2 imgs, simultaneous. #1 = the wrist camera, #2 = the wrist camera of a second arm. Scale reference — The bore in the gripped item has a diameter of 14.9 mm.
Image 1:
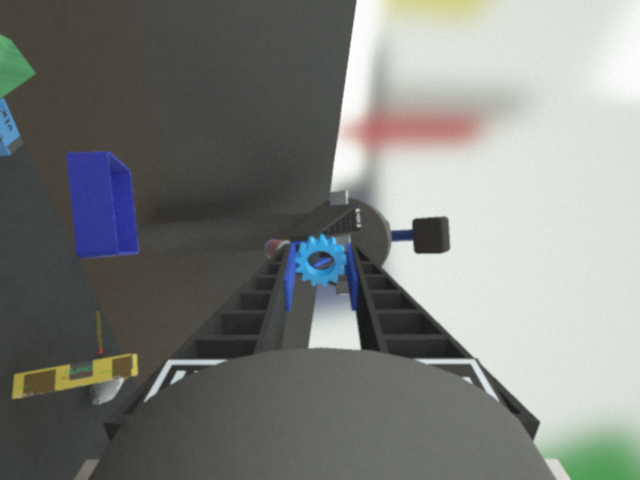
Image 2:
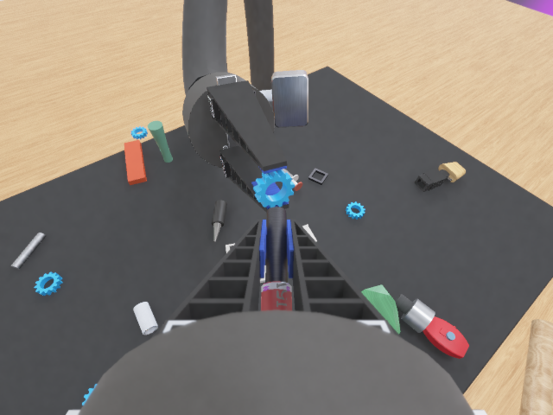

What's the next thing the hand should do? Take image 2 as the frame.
Tilt the gripped item's rear end 21 deg right and 21 deg closer to the camera, pivoting on its leading end. Shift the gripped item 1.6 mm farther from the camera. Then guide it straight on.
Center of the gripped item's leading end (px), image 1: (320, 257)
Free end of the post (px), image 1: (309, 256)
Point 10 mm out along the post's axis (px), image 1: (314, 257)
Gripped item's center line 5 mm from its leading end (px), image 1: (320, 261)
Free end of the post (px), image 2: (276, 212)
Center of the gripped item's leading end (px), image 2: (276, 191)
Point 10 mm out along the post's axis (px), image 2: (276, 198)
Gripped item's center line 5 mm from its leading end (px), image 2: (273, 187)
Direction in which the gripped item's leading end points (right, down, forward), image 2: [0.36, 0.55, -0.76]
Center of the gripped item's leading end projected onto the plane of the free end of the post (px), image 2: (276, 210)
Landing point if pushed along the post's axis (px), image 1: (311, 256)
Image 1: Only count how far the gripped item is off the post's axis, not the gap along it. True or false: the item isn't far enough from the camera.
False
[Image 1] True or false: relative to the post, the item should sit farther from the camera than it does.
False
